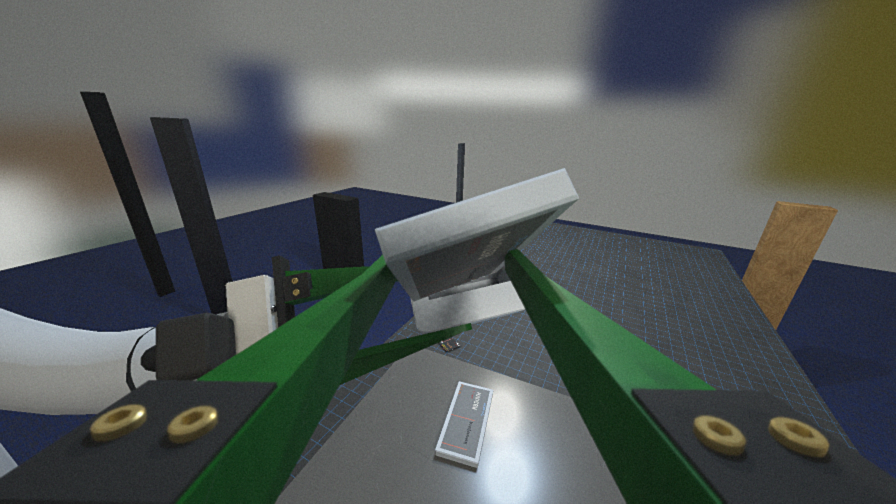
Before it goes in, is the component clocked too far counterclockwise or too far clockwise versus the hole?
counterclockwise
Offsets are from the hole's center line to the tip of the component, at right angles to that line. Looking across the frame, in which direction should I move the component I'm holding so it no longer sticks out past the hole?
To the right.
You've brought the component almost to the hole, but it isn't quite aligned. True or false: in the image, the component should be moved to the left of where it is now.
False
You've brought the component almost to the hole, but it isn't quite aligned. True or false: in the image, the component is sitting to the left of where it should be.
True
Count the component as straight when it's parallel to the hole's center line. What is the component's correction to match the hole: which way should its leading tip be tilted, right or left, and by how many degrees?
Right, 3 degrees
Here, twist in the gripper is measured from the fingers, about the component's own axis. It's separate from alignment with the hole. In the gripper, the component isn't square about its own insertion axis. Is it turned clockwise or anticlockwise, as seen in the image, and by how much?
anticlockwise, 21°
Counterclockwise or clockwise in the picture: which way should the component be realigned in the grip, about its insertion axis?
clockwise
